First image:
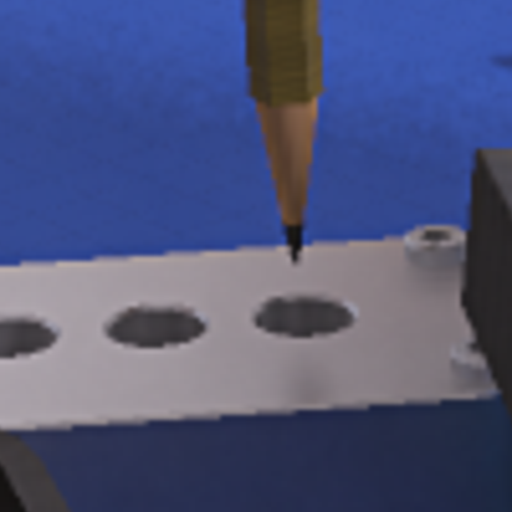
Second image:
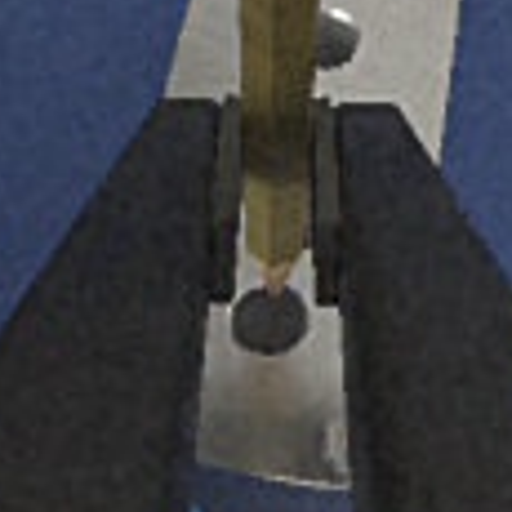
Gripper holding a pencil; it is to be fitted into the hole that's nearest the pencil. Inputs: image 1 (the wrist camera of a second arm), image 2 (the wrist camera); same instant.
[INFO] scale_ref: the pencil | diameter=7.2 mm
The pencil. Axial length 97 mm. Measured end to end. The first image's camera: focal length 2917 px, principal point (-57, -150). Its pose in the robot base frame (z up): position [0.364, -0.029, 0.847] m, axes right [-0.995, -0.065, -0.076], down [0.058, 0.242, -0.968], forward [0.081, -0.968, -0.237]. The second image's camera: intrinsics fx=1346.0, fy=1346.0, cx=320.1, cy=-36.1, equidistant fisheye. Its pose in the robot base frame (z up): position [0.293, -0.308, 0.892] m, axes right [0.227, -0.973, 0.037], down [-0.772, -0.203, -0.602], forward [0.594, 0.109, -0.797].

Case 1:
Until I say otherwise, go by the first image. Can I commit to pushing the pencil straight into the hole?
Yes. It's lined up and straight, so slide it straight in.
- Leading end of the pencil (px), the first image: (295, 261)
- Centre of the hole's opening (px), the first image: (304, 314)
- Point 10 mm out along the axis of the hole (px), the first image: (299, 217)
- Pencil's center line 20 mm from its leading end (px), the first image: (284, 64)
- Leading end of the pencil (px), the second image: (274, 300)
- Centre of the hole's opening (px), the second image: (267, 318)
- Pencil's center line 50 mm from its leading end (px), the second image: (278, 82)
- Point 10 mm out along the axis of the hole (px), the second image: (267, 287)
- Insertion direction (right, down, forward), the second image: [-0.04, 0.60, 0.80]
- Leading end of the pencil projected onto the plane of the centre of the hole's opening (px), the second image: (274, 316)
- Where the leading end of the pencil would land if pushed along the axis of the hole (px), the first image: (298, 312)

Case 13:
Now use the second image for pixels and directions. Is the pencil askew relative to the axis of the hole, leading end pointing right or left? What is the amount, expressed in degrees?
0 degrees
